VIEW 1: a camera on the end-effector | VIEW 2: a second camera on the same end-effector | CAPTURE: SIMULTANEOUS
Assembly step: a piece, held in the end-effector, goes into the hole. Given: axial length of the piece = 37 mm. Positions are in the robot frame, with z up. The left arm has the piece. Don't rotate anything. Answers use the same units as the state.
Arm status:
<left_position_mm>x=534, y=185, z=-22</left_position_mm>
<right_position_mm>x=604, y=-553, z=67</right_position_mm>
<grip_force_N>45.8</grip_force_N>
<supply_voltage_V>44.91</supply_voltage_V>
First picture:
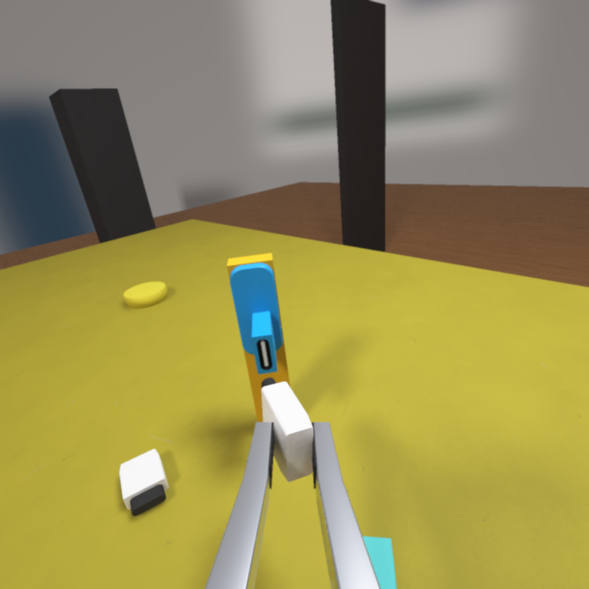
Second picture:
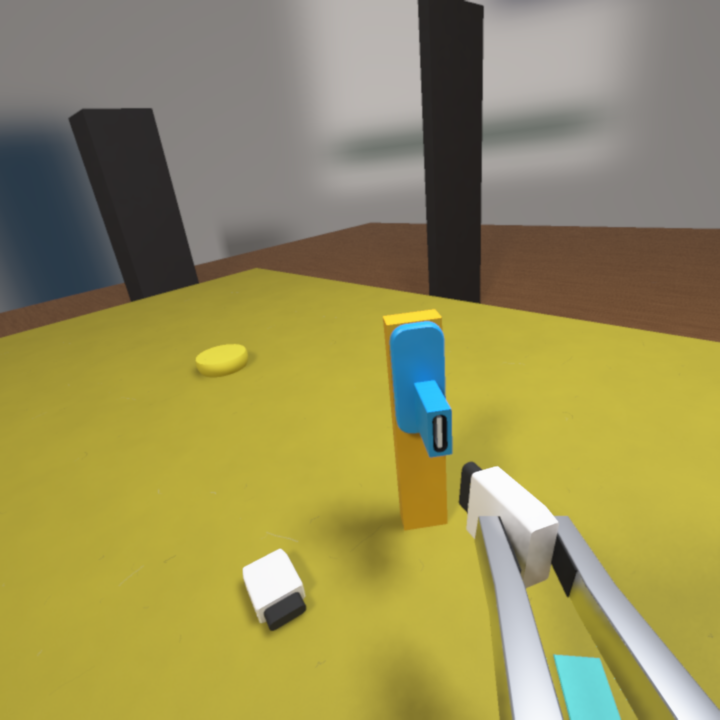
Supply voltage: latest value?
44.91 V
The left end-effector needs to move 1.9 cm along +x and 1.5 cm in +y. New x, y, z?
x=553, y=200, z=-22
